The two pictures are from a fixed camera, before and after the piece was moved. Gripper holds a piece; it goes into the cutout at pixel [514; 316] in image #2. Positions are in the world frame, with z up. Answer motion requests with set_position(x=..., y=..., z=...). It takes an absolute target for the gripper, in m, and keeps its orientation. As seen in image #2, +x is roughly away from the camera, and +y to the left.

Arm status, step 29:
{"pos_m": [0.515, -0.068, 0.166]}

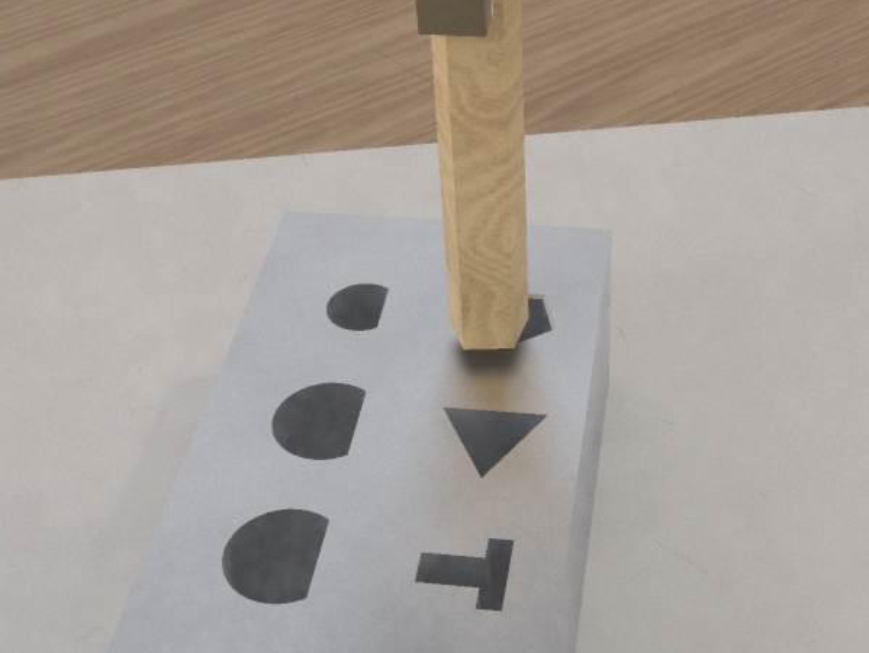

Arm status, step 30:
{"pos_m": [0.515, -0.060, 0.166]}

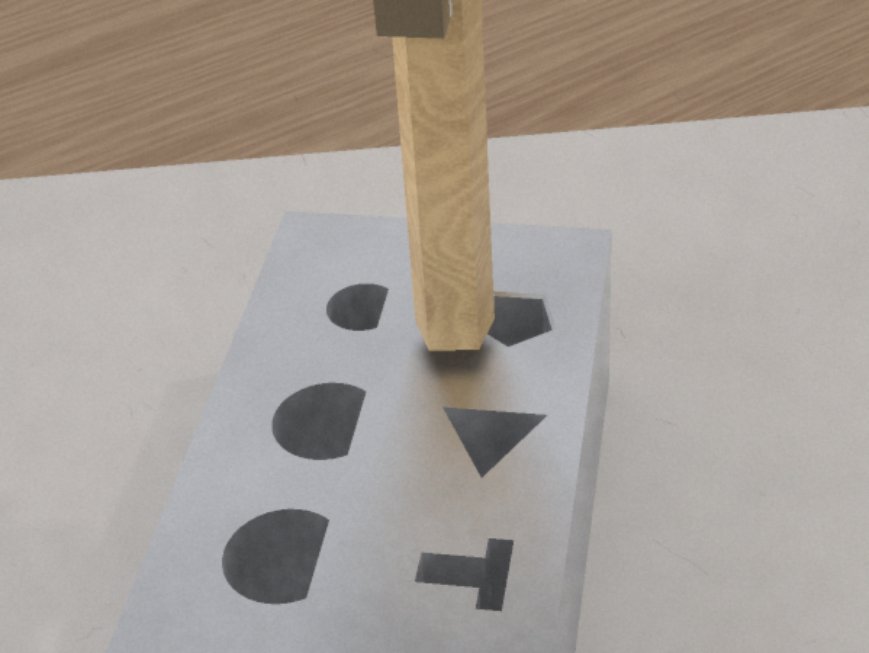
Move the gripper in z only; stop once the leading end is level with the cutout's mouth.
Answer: set_position(x=0.515, y=-0.060, z=0.162)
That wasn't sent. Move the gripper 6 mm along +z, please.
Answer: set_position(x=0.515, y=-0.060, z=0.172)
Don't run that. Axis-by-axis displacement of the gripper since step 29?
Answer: [0.000, 0.008, 0.000]
